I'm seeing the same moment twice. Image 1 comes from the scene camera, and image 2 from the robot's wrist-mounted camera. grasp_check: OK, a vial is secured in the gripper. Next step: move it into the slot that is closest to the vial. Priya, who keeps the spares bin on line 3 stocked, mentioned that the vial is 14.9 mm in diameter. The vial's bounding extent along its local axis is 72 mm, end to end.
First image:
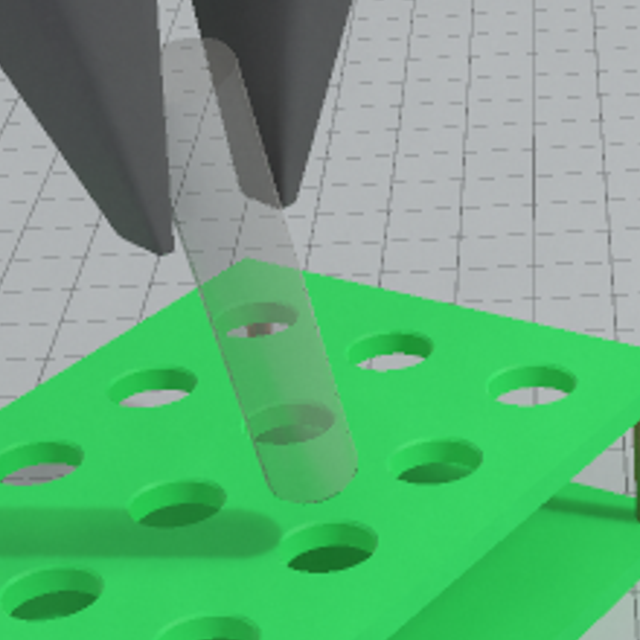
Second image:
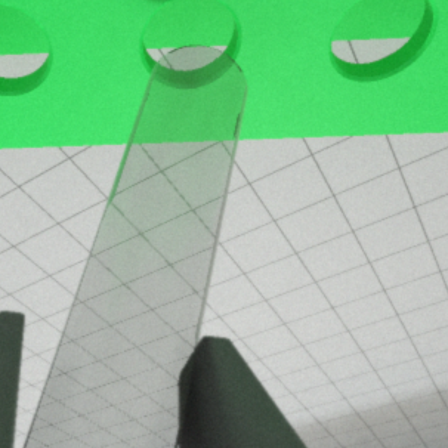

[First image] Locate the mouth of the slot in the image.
(326, 545)

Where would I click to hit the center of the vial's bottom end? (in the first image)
(313, 474)

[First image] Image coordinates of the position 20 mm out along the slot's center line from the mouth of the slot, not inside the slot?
(310, 433)

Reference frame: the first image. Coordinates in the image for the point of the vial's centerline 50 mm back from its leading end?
(225, 208)

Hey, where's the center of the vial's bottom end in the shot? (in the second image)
(198, 86)

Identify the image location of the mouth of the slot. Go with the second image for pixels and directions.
(190, 44)

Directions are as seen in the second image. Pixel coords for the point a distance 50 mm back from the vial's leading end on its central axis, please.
(121, 374)

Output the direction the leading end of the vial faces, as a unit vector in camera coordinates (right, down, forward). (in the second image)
[0.25, -0.81, 0.53]

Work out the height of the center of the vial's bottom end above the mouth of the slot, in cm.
1.3 cm

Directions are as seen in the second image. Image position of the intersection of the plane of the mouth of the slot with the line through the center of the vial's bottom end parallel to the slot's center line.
(191, 40)

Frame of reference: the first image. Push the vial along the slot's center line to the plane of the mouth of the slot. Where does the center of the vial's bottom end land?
(323, 543)

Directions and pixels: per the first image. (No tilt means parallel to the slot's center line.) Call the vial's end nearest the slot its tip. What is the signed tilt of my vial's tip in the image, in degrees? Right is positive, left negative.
8°

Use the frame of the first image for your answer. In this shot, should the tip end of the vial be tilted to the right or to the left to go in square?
It should be tilted to the left.

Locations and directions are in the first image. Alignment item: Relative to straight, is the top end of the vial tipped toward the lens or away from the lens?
The top end is tipped 12° toward the lens.

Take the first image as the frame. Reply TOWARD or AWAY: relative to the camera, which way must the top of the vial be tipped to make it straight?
AWAY
